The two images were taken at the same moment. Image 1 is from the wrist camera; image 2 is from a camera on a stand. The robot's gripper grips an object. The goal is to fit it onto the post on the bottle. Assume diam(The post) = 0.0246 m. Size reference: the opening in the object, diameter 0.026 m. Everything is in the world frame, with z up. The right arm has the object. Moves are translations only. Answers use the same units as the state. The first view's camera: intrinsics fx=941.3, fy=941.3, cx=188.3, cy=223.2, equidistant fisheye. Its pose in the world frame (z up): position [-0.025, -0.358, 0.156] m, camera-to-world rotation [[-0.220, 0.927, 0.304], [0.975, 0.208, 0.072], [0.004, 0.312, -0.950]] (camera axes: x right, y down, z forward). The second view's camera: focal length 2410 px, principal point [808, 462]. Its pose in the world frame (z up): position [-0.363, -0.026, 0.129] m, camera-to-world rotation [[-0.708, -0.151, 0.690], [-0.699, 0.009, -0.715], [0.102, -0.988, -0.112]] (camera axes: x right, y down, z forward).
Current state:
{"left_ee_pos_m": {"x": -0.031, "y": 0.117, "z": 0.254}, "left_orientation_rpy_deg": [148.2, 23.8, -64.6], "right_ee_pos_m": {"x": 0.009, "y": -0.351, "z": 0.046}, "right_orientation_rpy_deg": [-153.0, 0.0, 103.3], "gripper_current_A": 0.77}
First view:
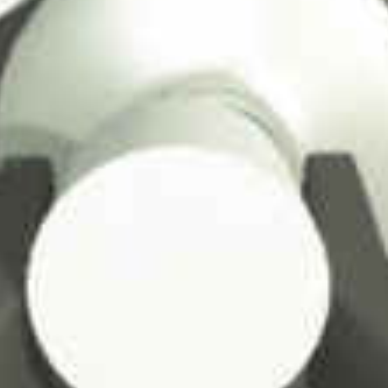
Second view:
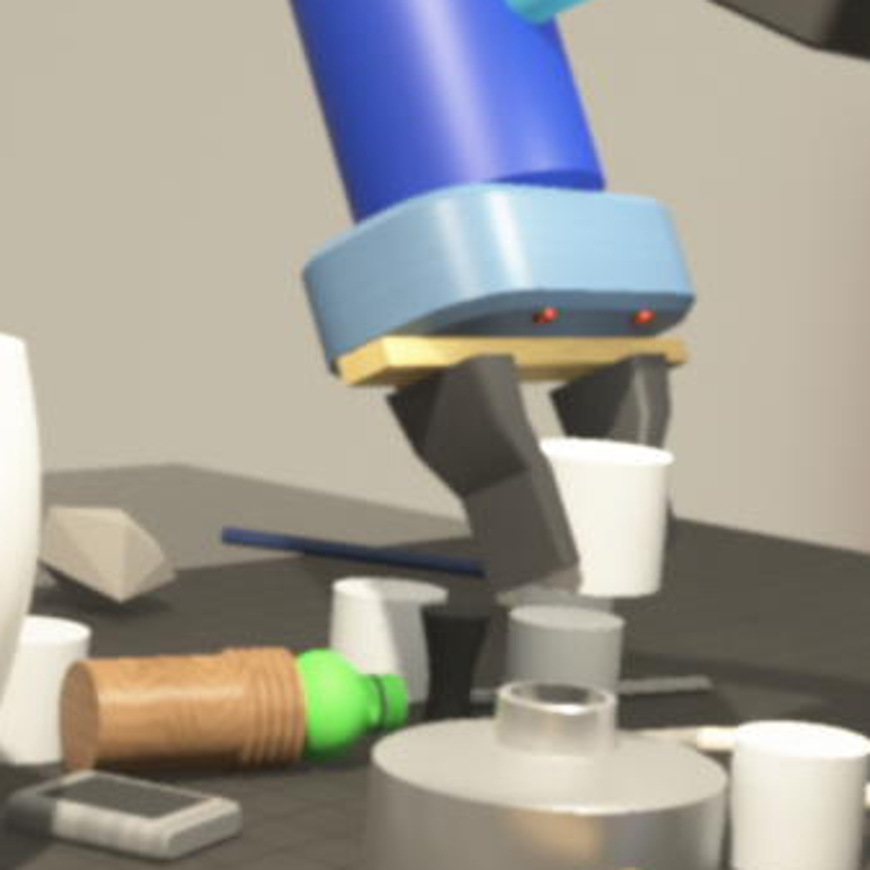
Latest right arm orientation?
[-153.0, 0.0, 103.3]

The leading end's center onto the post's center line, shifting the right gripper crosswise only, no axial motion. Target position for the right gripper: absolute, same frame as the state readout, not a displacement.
{"x": 0.009, "y": -0.345, "z": 0.046}
